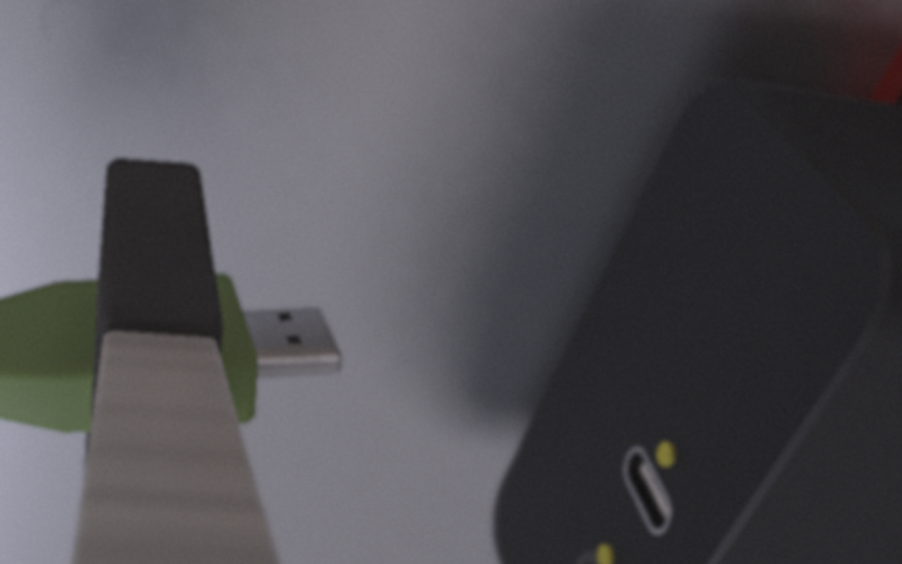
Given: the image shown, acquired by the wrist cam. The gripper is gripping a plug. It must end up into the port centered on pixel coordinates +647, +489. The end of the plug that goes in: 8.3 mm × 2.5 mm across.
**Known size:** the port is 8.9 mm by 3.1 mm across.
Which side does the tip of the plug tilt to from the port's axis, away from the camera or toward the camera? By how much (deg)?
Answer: Toward, 2°
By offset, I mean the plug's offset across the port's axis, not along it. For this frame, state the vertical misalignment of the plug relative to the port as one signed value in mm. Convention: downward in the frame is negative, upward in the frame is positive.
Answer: +9.1 mm
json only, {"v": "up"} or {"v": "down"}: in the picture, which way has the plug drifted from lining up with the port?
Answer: {"v": "up"}
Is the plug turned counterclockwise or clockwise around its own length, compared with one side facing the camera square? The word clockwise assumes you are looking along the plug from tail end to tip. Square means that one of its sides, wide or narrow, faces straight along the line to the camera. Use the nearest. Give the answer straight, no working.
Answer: Clockwise
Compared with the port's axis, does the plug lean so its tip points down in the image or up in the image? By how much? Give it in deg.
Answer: Up, 10°
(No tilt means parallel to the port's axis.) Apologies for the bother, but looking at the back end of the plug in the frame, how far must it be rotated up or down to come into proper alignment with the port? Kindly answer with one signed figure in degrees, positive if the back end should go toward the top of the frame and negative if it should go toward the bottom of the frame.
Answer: +10°
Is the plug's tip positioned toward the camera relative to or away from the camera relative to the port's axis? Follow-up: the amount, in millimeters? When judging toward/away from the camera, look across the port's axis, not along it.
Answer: Toward, 10.4 mm
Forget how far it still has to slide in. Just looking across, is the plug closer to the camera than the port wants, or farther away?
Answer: closer
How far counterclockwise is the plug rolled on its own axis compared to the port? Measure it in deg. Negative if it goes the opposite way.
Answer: 6
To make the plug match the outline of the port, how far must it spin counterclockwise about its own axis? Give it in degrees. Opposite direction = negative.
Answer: -6
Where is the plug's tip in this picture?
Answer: x=329, y=339
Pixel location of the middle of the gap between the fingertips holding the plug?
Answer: x=139, y=318
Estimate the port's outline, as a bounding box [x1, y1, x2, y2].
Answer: [626, 451, 668, 530]
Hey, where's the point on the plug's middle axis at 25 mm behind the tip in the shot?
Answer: x=15, y=355
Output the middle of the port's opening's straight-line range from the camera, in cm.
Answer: 11.6 cm
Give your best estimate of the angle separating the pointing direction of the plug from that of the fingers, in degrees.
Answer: 86°
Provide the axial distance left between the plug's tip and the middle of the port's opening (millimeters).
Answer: 33.5 mm
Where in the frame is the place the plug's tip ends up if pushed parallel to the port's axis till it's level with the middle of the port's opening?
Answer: x=730, y=394
